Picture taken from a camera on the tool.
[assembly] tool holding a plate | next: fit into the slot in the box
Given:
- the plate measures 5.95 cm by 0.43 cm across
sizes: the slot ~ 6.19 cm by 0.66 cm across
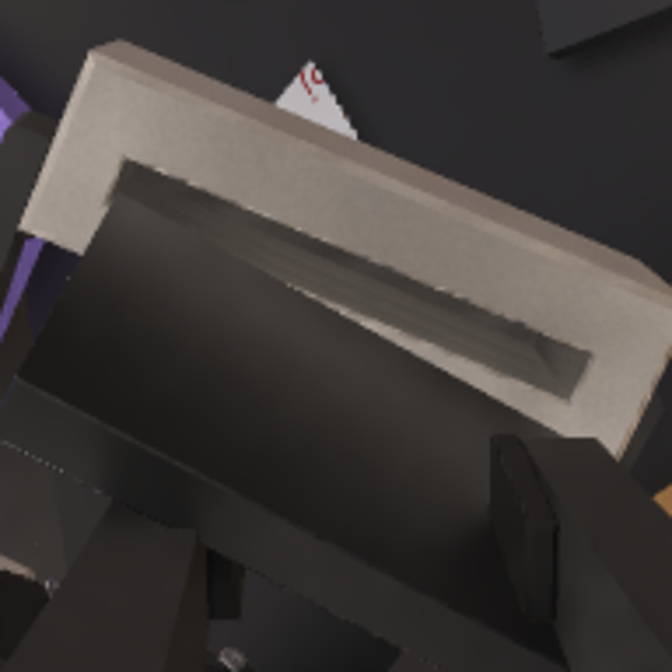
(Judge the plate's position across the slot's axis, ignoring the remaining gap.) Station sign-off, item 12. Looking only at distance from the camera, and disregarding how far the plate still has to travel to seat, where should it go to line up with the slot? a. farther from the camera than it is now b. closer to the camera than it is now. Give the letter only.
b
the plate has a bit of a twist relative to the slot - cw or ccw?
cw
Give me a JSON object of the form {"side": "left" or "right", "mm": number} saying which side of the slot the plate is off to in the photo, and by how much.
{"side": "left", "mm": 1.6}
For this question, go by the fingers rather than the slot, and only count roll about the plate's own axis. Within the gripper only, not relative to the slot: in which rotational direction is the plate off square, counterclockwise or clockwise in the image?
Clockwise
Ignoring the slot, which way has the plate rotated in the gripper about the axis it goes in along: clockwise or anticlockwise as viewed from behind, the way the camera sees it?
clockwise
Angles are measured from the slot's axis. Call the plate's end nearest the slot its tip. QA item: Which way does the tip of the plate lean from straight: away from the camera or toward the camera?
The tip leans 2° toward the camera.
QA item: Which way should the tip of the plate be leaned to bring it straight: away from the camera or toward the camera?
The tip should be leaned 2° away from the camera.
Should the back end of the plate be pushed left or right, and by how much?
Left, 2°
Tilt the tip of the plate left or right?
Right
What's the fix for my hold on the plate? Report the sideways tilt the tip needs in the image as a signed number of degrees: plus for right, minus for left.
2°
